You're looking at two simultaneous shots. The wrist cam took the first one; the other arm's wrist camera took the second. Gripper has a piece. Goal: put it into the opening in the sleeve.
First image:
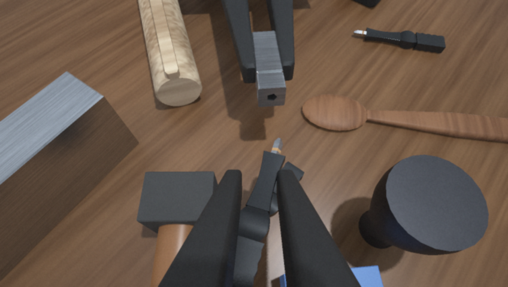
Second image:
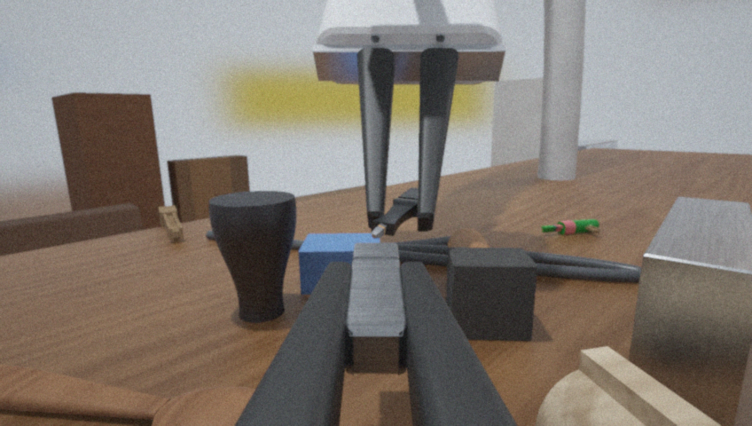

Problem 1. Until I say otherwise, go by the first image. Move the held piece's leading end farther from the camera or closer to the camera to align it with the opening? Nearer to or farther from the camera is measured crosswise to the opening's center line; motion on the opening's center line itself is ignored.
Closer
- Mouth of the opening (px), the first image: (271, 97)
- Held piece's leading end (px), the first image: (279, 138)
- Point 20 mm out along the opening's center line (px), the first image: (276, 131)
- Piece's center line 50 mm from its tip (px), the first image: (243, 254)
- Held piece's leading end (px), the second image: (373, 236)
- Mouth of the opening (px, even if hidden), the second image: (376, 262)
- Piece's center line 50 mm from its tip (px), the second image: (413, 201)
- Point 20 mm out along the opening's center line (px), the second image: (376, 237)
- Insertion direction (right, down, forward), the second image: [0.00, 0.32, -0.95]
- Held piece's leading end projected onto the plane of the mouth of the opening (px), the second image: (373, 264)
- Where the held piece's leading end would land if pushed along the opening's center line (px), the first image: (273, 98)
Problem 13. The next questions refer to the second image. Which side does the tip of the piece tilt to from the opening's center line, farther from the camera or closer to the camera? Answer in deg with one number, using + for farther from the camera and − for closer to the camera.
-1
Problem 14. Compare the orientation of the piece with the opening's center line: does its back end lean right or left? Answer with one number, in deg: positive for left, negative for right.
-22
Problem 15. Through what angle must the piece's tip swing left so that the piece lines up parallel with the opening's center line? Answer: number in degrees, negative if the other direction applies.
-22
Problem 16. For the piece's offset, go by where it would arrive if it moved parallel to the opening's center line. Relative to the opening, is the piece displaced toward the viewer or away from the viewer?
Away from the viewer
